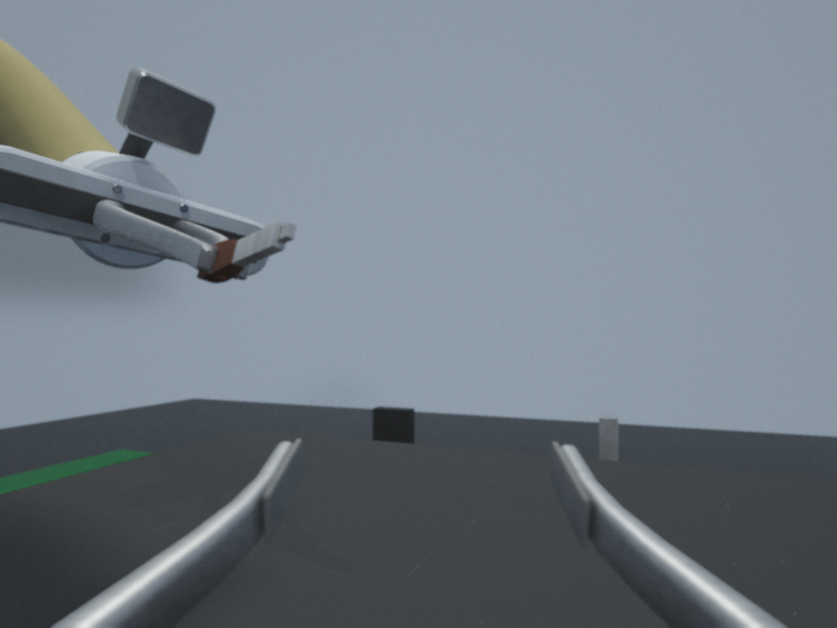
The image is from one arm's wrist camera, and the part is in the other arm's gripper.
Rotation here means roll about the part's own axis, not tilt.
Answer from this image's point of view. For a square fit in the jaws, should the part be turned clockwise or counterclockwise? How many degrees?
Counterclockwise, 8 deg
